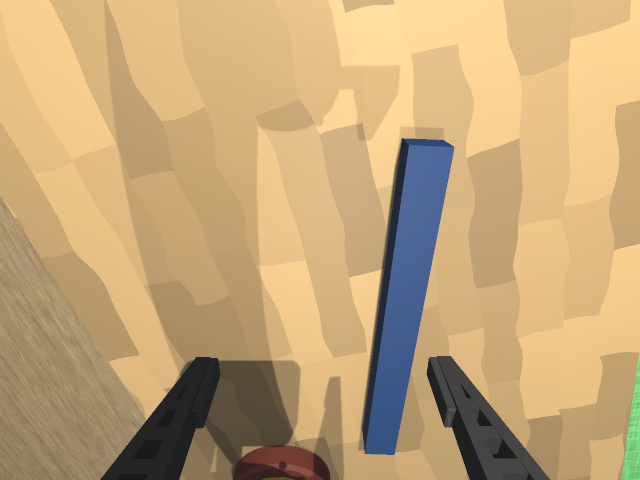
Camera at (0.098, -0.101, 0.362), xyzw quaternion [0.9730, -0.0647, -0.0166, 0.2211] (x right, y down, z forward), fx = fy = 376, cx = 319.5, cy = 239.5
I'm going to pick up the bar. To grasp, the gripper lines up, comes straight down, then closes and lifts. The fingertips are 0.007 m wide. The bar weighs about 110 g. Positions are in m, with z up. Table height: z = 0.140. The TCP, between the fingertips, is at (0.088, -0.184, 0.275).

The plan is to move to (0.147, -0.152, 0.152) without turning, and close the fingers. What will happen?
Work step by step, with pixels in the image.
Open fingertips: (364, 148) and (478, 147)
Their height above the table: 0.012 m
Way in: clear.
The fingers overlap it by 0.008 m from their tips.
Width at the pads: 0.024 m
Once gripped, the pads press on it head-on.
Weight: about 110 g
Center of mass: (397, 323), 0.123 m horizontally from the middle of where it's gripped
The pads can hold that.
Answer: It's held firmly, and lifts cleanly.
